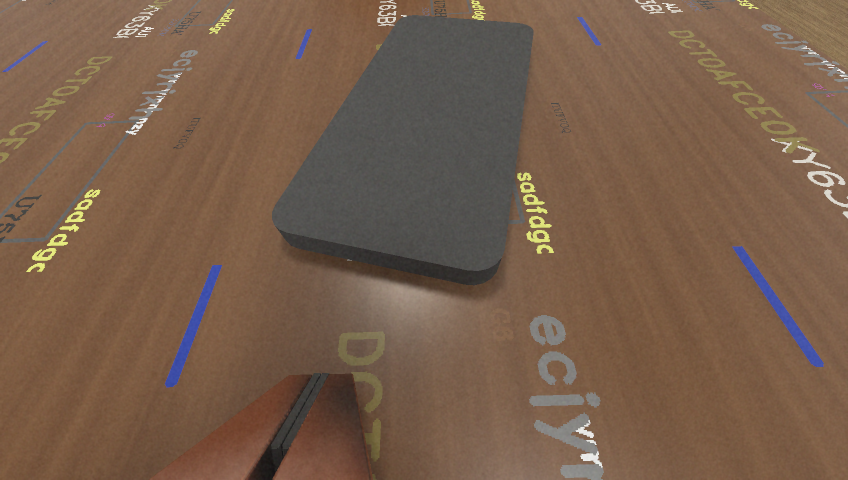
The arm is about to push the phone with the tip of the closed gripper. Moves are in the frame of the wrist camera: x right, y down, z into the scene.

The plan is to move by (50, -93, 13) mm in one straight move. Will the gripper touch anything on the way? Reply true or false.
false
